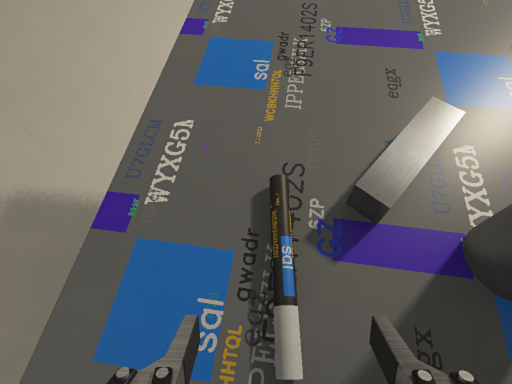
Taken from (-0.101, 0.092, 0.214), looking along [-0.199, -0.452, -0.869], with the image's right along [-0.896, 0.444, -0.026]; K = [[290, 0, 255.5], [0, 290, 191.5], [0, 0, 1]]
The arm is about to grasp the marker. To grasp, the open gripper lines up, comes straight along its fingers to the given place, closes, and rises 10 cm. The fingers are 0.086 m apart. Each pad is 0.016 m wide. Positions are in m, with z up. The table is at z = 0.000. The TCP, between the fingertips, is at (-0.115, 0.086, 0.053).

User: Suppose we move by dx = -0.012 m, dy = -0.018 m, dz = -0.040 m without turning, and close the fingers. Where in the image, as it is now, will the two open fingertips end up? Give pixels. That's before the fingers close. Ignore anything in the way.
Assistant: (218, 298) and (349, 298)

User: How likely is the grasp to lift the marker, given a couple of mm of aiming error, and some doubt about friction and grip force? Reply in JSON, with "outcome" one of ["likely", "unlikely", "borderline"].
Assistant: {"outcome": "likely"}
